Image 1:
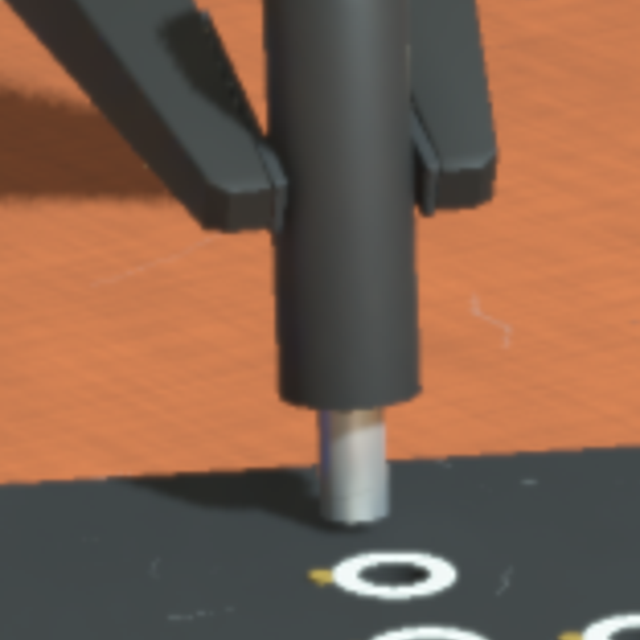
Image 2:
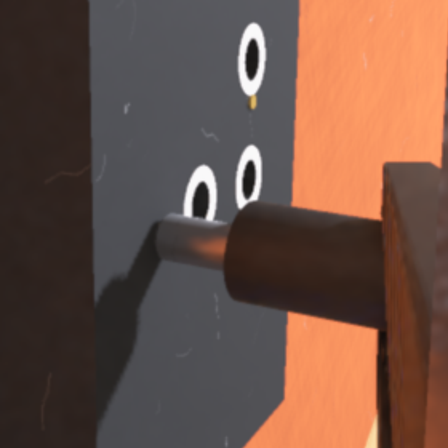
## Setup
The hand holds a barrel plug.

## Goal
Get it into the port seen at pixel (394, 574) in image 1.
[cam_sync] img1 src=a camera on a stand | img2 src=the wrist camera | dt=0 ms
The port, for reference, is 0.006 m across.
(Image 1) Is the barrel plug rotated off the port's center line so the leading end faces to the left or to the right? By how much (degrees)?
2° right
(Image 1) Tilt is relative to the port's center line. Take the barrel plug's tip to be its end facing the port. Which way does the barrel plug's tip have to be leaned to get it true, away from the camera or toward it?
Away
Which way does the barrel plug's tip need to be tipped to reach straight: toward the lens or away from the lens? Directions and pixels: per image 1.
Away from the lens, by 5°.
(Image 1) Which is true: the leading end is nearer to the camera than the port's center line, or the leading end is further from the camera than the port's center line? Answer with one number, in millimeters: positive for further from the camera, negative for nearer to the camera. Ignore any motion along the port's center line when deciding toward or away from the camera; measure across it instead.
11.1
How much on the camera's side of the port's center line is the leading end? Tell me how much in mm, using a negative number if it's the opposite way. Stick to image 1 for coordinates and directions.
-11.1
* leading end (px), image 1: (354, 522)
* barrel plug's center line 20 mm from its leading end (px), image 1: (345, 286)
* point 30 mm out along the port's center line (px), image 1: (392, 220)
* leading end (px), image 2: (162, 235)
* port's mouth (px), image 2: (200, 204)
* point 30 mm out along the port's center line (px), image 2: (434, 231)
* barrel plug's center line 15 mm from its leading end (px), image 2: (279, 256)
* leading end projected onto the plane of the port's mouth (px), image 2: (160, 235)
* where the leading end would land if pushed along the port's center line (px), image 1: (354, 526)
